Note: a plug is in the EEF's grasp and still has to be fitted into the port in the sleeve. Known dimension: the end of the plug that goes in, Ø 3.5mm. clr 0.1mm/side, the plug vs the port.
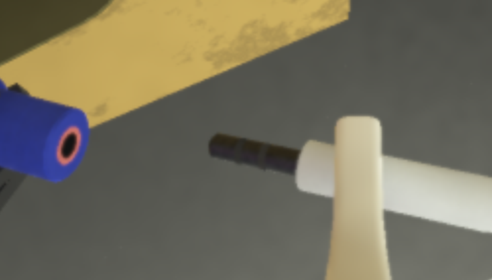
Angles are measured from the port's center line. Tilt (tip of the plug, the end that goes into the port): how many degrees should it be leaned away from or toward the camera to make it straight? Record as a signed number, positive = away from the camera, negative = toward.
-3°

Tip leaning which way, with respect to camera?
Away from the camera.

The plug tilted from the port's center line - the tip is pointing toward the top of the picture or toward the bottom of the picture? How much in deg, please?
down, 2°

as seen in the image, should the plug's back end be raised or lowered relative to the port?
it should be lowered.

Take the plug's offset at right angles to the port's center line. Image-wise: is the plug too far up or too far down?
Too far up

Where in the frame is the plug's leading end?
(212, 144)

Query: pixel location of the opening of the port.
(68, 145)

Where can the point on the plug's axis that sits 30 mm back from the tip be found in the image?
(422, 190)

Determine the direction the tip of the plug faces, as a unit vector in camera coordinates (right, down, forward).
[-0.94, -0.11, 0.33]

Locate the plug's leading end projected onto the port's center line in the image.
(205, 183)

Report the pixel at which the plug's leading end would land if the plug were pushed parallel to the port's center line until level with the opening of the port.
(75, 108)
